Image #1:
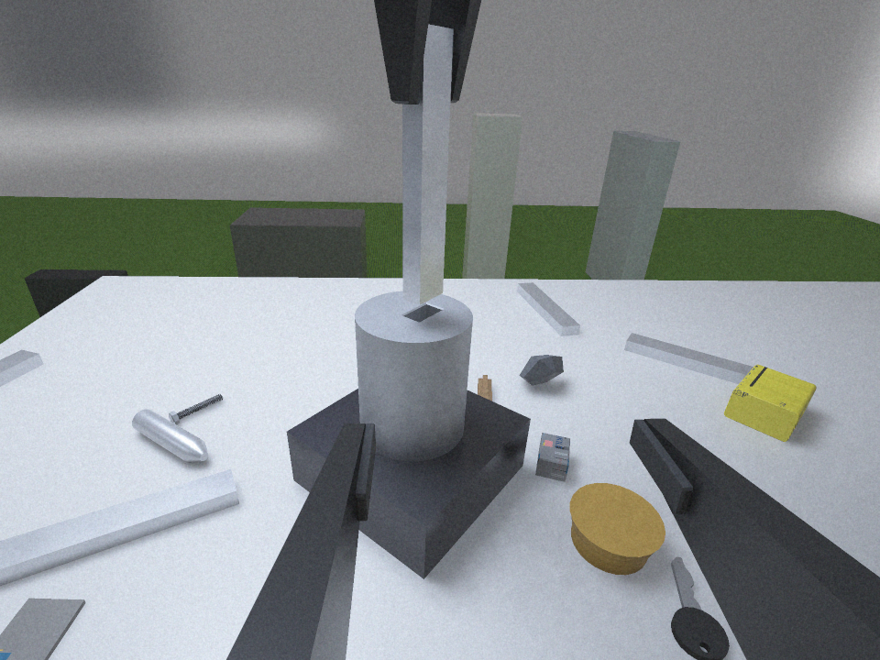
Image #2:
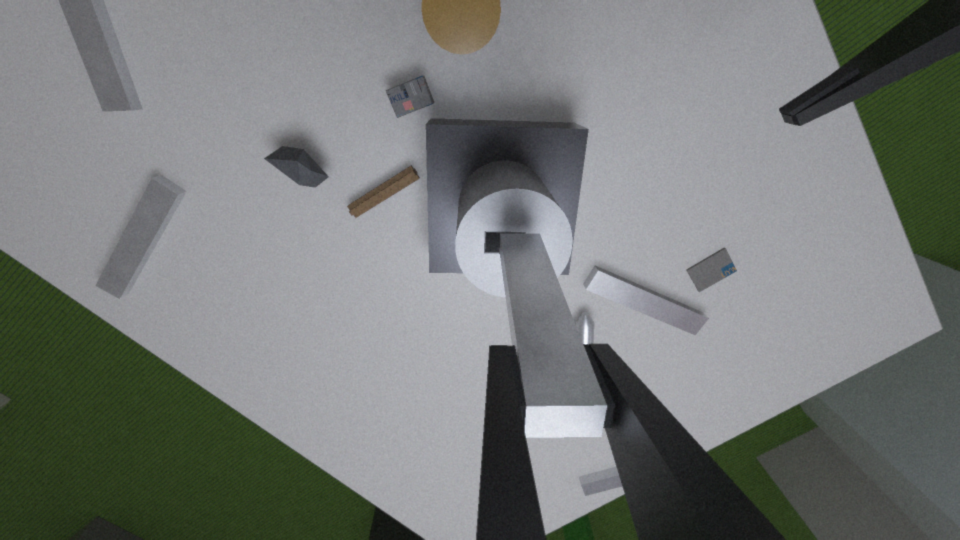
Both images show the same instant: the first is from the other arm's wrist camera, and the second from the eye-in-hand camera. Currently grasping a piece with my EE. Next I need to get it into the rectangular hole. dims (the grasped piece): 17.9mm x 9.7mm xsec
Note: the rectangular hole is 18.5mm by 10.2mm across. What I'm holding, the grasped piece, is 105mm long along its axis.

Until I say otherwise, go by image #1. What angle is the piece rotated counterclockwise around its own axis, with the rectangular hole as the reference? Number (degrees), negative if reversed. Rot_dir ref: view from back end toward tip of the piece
2
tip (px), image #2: (519, 243)
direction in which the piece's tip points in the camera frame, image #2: [-0.01, -0.44, 0.90]
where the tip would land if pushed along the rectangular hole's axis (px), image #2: (516, 234)
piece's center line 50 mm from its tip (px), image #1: (425, 184)
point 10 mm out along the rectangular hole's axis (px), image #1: (423, 293)
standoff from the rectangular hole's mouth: 11 mm

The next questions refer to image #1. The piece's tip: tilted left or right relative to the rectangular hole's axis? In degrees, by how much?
0°
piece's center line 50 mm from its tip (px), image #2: (533, 299)
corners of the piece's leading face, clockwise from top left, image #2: (500, 233), (539, 233), (538, 253), (499, 253)

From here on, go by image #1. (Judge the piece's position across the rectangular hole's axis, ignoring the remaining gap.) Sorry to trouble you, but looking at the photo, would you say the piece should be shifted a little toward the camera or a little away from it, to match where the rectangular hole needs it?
away
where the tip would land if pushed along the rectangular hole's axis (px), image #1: (422, 318)
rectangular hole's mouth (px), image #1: (422, 312)
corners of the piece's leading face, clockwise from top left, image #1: (402, 299), (426, 288), (442, 293), (419, 305)
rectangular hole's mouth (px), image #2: (504, 242)
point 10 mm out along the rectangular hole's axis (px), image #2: (506, 250)
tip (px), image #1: (423, 296)

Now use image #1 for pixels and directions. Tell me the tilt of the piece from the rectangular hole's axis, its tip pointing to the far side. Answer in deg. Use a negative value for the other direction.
-1
